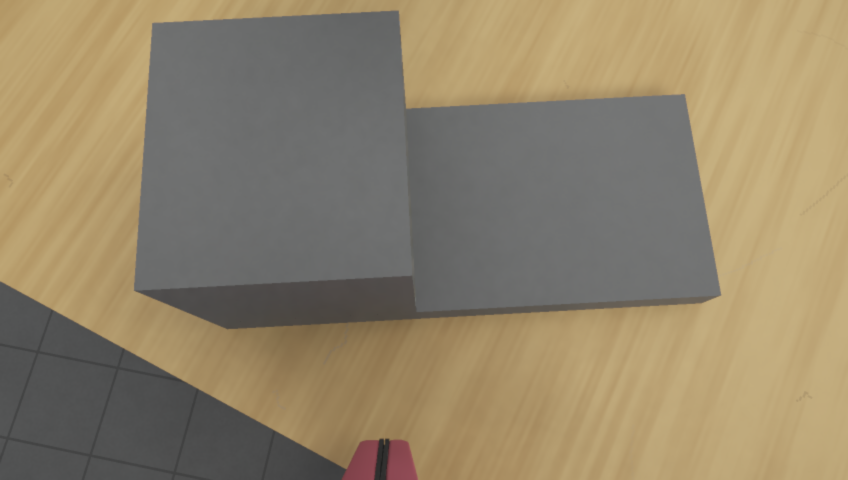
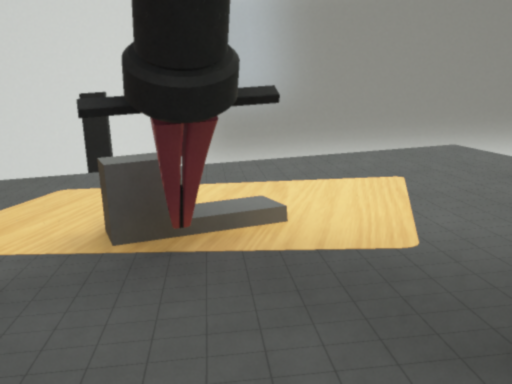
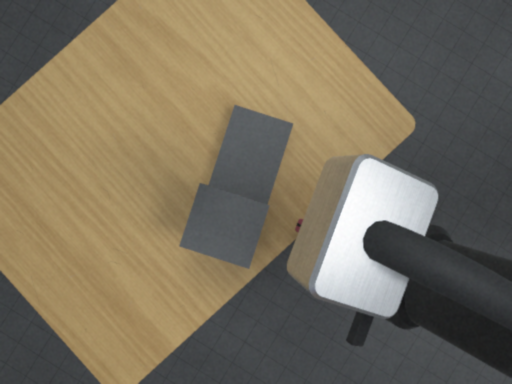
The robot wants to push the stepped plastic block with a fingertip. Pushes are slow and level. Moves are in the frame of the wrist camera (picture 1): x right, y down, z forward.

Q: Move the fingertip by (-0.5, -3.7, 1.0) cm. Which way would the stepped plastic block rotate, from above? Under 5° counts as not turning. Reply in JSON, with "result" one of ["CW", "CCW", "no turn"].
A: {"result": "no turn"}
